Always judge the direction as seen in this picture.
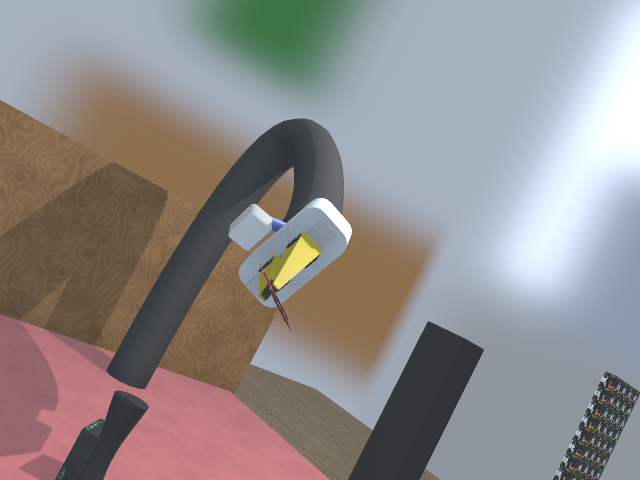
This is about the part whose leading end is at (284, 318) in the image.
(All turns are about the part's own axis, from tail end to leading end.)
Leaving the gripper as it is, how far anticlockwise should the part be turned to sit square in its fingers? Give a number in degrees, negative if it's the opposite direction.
+24.6
